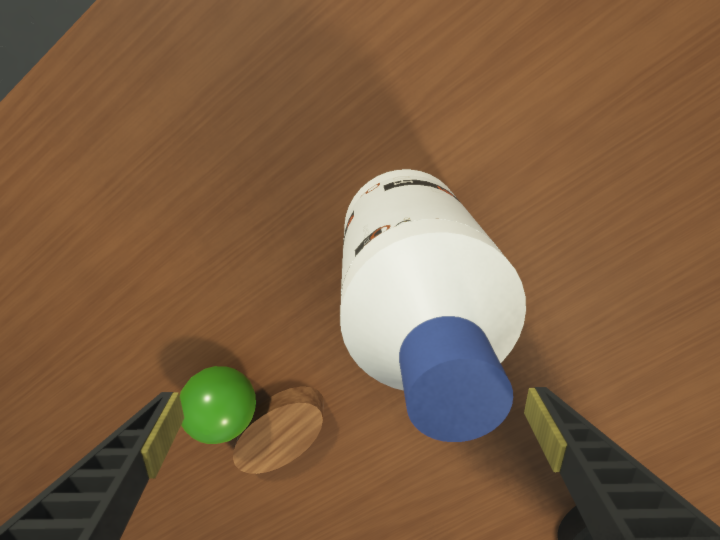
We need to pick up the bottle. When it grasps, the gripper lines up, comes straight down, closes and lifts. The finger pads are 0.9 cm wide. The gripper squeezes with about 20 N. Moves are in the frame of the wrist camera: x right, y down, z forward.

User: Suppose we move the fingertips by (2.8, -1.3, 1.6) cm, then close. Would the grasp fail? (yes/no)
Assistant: no

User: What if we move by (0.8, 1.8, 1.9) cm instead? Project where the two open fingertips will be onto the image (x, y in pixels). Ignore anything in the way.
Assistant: (233, 444) and (526, 439)

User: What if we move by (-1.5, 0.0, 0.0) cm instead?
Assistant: (123, 404) and (467, 400)

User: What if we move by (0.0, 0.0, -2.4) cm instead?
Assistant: (134, 441) and (570, 434)

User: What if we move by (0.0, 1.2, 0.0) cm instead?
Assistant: (182, 450) and (525, 445)

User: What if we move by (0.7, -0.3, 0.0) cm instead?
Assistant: (211, 394) and (554, 389)

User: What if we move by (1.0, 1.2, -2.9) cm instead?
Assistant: (170, 514) and (633, 506)

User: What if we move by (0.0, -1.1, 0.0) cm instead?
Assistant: (182, 363) and (525, 358)
